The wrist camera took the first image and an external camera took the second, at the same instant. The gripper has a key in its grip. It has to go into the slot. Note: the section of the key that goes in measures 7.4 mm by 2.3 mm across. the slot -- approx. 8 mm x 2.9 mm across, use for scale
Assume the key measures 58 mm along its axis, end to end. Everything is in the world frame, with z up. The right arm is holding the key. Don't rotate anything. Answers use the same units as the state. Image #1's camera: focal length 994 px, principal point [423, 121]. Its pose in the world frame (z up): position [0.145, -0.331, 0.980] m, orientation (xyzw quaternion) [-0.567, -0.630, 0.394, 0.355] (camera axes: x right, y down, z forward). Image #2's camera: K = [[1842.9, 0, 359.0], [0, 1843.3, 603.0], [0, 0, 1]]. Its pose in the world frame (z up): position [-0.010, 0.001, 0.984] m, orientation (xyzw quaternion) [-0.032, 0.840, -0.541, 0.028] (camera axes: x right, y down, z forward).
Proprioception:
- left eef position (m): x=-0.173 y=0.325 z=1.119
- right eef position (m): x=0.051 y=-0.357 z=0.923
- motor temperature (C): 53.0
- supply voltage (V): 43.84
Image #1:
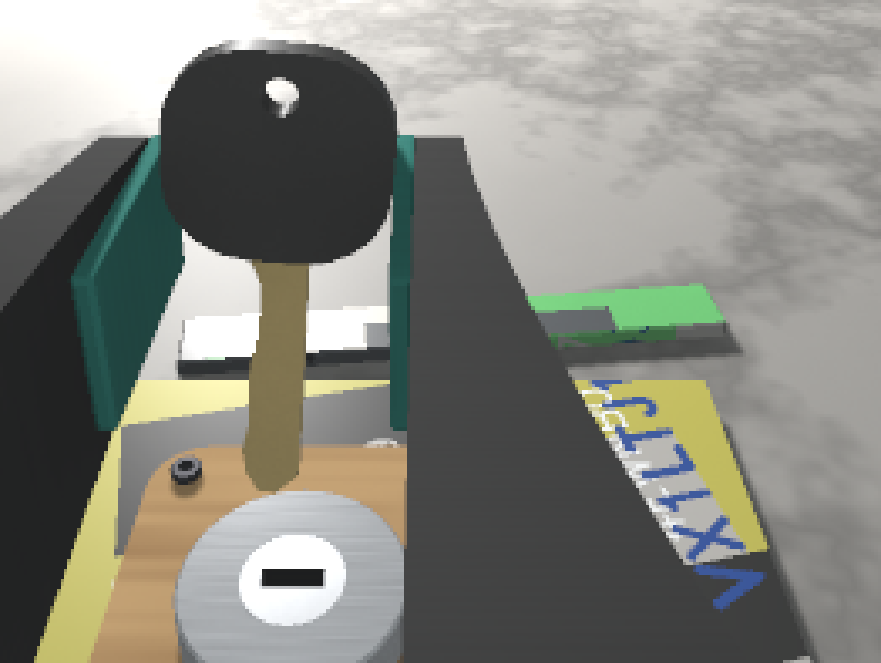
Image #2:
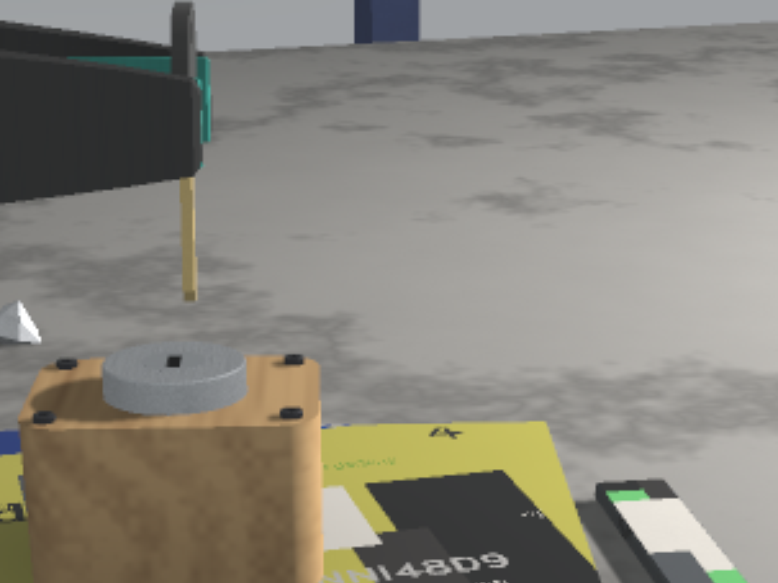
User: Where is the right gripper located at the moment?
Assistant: x=0.051 y=-0.357 z=0.923

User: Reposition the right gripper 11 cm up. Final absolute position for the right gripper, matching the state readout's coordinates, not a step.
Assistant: x=0.051 y=-0.357 z=1.033

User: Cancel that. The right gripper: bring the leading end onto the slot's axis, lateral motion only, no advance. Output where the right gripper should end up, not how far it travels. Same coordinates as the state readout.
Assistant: x=0.054 y=-0.354 z=0.923
